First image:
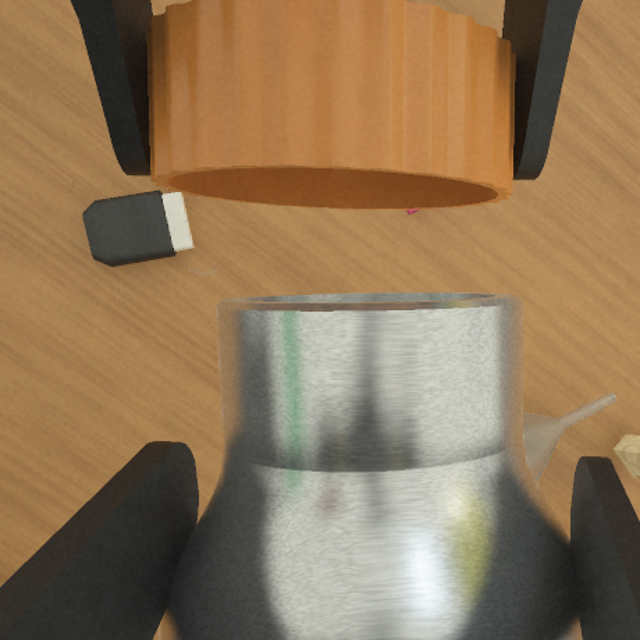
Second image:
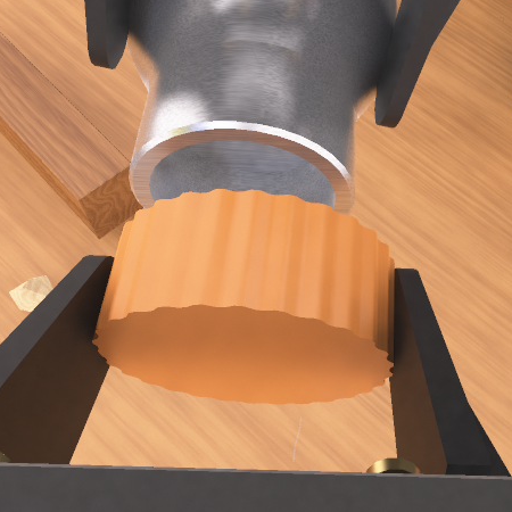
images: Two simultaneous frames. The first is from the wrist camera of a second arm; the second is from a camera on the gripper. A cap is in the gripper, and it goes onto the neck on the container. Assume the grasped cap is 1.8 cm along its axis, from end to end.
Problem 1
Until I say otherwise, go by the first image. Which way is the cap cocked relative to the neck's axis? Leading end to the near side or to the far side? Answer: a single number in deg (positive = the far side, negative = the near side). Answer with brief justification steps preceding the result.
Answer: Leading end at [338, 192]
10 mm back along its center line: [338, 115]
If it were straight, that would be at [336, 114]
The difference has a component of 0.3 px to the far side
At about 1.48 px/mm, that's 0.3 / 1.48 = 0.2 mm
Its tail end leans asin(0.2 / 10) = 1° that way, so its leading end points to the near side
=> -1

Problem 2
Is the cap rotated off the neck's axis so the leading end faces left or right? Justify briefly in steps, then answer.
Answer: Leading end at [338, 192]
10 mm back along its center line: [338, 115]
If it were straight, that would be at [336, 114]
The difference has a component of 2.4 px right
At about 7.7 px/mm, that's 2.4 / 7.7 = 0.3 mm
Its tail end leans asin(0.3 / 10) = 2° that way, so its leading end points left
=> Left

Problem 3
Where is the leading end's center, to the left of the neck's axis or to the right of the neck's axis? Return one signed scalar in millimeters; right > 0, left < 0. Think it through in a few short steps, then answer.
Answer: Leading end at [338, 192], neck at [372, 296]
Gap along the axis ≈ 14.0 mm
Pushed straight on, it lands at [342, 297]
Its miss has a component of 30.6 px left
Scale that way ≈ 7.39 px/mm
Offset = 30.6 / 7.39 = 4.1 mm
=> -4.1

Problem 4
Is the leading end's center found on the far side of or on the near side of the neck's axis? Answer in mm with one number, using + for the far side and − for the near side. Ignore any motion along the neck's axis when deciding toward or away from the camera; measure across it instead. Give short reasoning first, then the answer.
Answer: The first image: leading end at [338, 192], neck at [372, 296]
The second image: leading end at [259, 263], neck at [243, 198]
Let g be the gap along the axis, d the offset away from the first image's camera, and s the offset to the right in the first image
s ≈ -4.1 mm
In the first image it looks 13.9 mm out along the axis: 1.0 g + 0.04 d = 13.9
In the second image it looks 10.8 mm out along the axis: 0.84 g + 0.55 d + 0.05 s = 10.8
Solving: g = 14.0 mm, d = -1.3 mm
=> -1.3

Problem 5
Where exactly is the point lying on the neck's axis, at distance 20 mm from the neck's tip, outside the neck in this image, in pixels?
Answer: [368, 147]

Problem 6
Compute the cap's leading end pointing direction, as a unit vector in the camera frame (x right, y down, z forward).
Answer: [-0.02, 0.99, 0.11]

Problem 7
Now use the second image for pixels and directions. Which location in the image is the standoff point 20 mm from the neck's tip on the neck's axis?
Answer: [231, 297]

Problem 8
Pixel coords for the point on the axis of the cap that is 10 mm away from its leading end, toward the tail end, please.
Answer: [252, 318]

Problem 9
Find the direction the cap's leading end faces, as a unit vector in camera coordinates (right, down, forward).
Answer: [0.05, -0.84, 0.54]

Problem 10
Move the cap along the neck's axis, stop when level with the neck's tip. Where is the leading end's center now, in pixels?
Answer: [266, 196]
